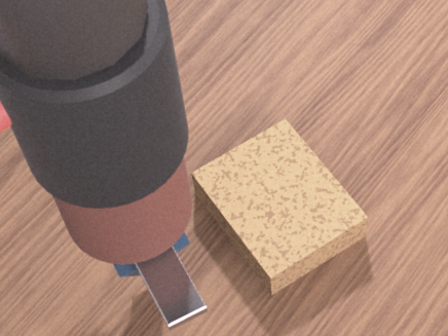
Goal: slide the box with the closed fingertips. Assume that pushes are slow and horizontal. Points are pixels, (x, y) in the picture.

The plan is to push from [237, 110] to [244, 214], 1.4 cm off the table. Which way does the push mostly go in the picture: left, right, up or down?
down

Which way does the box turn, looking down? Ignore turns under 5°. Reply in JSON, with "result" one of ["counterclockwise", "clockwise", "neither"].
{"result": "counterclockwise"}
